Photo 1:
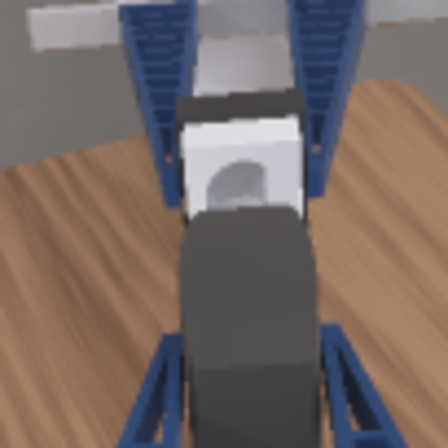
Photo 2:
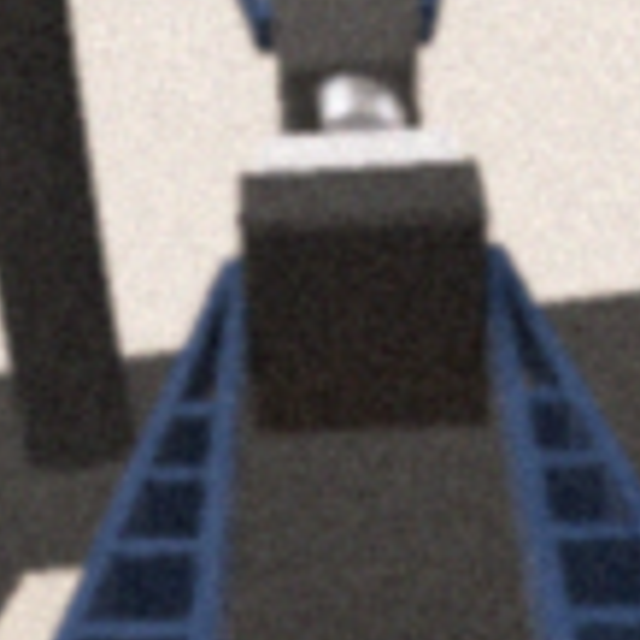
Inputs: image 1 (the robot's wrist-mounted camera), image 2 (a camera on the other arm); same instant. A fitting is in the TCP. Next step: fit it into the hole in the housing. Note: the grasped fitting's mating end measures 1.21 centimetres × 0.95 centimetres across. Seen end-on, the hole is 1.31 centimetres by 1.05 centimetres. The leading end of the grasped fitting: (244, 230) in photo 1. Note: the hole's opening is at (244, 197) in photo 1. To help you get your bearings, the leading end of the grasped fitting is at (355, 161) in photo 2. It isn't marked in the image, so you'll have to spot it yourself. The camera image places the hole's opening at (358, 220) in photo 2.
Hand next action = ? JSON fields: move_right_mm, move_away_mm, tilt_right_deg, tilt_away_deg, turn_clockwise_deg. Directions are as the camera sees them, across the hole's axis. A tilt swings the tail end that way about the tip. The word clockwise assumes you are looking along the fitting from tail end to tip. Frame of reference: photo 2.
{"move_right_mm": -0.2, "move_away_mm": 0.2, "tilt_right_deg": 0, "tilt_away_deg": 1, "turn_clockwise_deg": 0}
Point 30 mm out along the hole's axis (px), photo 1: (247, 268)
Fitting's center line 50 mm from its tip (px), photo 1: (252, 374)
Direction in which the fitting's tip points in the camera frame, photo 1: [0.05, -0.50, 0.86]
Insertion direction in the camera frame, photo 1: [0.06, -0.51, 0.86]
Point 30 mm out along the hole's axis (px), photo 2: (350, 114)
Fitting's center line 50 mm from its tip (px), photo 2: (342, 12)
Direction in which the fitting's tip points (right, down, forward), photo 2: [-0.04, 0.50, -0.87]
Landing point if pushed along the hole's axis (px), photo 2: (360, 219)
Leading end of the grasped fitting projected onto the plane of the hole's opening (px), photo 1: (243, 196)
